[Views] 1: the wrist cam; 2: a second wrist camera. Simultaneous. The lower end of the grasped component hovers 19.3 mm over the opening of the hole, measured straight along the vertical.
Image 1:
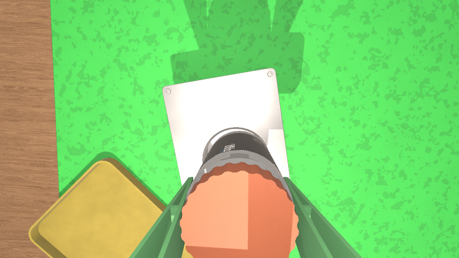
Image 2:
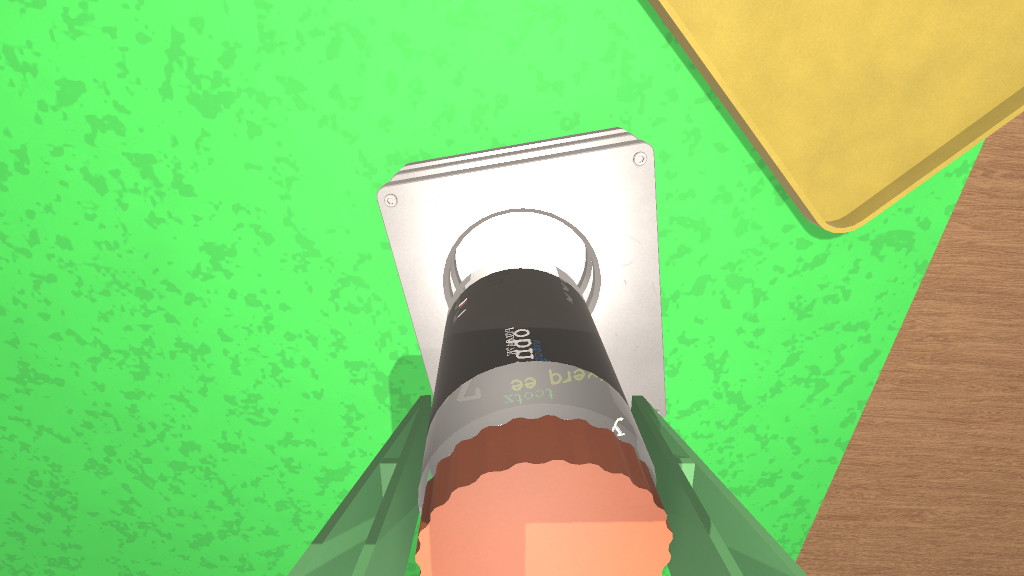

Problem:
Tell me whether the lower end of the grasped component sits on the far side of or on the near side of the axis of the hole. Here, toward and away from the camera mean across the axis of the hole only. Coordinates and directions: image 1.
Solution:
Near side
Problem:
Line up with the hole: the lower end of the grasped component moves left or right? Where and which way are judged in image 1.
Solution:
Left
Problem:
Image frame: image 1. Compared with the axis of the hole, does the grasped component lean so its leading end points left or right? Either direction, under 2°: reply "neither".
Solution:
Right
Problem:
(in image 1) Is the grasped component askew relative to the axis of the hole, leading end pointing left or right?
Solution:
Right
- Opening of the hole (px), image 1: x=236, y=160
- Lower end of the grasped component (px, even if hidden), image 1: x=239, y=160
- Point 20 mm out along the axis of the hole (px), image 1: x=236, y=167
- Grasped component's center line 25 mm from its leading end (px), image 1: x=238, y=169
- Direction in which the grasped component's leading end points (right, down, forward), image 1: [0.04, -0.14, 0.99]
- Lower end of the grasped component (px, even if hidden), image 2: x=517, y=319
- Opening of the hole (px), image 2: x=521, y=285
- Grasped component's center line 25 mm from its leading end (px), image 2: x=521, y=355
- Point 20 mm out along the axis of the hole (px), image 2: x=522, y=307
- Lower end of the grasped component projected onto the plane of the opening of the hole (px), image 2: x=516, y=297
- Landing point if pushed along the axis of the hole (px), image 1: x=238, y=154
